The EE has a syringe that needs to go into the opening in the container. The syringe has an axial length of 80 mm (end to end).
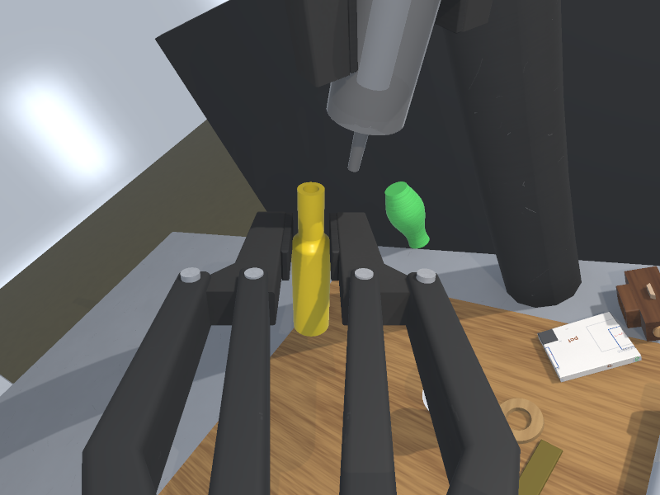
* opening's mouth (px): (310, 188)
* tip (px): (353, 168)
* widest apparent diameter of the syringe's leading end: 11 px
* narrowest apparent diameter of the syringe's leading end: 6 px
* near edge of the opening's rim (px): (310, 193)
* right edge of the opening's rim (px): (319, 189)
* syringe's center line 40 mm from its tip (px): (383, 36)
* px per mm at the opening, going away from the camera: 1.7
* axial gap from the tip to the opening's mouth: 2.9 mm
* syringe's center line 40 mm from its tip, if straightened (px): (361, 28)
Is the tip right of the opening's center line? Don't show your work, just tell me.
yes
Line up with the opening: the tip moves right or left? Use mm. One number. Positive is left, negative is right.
12.7
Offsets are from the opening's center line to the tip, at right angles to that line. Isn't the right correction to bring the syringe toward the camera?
Yes
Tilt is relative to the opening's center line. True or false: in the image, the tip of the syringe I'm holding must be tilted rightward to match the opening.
True
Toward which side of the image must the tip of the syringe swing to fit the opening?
Right
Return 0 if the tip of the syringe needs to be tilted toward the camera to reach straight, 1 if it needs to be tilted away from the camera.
0
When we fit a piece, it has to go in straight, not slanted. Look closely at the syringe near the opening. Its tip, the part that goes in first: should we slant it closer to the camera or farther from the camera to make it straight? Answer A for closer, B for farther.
A
